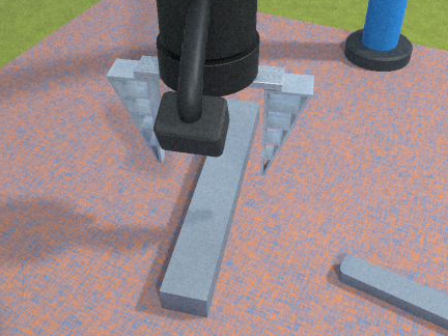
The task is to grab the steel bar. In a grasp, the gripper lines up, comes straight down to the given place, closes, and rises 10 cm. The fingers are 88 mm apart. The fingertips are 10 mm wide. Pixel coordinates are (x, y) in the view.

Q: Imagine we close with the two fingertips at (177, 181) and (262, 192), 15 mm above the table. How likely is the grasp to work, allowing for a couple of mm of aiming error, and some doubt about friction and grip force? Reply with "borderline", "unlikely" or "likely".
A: borderline
